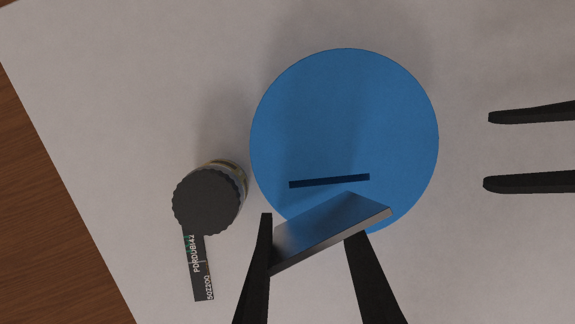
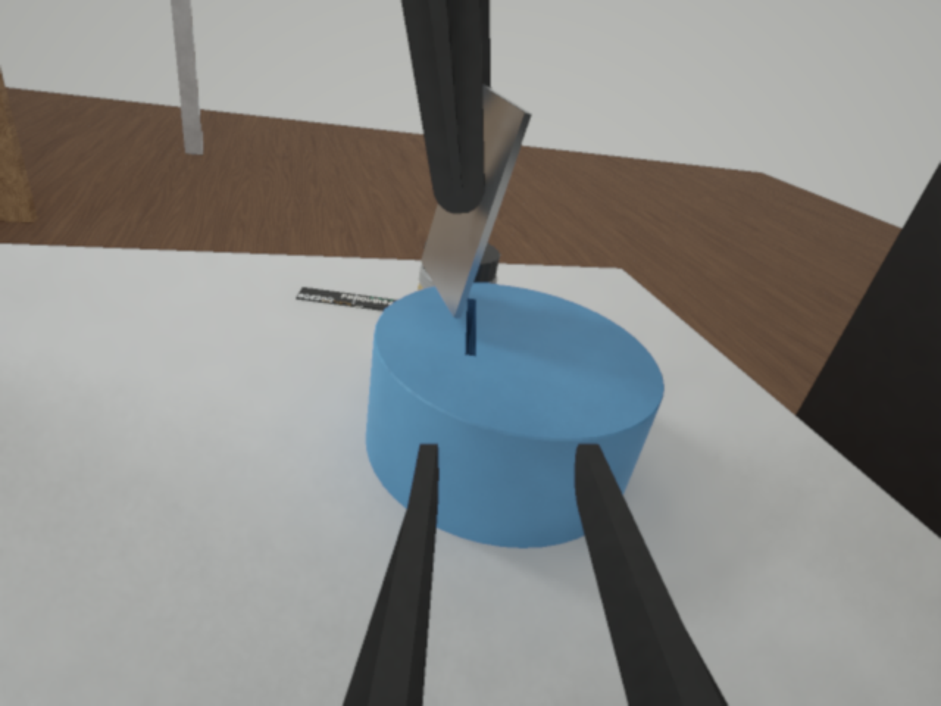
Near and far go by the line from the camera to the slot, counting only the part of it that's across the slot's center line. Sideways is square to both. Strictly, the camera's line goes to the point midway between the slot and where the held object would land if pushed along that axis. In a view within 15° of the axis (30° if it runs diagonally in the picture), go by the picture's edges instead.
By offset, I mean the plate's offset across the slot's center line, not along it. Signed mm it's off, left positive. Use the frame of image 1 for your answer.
18 mm
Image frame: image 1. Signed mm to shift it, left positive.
-18 mm
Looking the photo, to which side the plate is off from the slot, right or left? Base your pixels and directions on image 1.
Left
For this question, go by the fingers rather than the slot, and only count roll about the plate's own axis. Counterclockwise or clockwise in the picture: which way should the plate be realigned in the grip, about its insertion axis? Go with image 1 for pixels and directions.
clockwise
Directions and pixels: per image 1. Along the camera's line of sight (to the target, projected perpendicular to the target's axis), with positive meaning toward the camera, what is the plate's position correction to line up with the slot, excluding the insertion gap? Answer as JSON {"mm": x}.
{"mm": 10}
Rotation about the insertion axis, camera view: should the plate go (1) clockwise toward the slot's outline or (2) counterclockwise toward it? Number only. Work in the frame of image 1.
1
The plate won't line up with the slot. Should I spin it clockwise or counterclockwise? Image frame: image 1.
Spin it 21° clockwise.
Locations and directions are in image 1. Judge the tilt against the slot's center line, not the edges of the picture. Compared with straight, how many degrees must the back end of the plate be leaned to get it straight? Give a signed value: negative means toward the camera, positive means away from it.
+8°
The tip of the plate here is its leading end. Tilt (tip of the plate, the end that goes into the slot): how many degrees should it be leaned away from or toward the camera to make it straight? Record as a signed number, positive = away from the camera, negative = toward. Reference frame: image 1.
-8°
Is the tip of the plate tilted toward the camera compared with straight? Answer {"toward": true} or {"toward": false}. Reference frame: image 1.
{"toward": false}
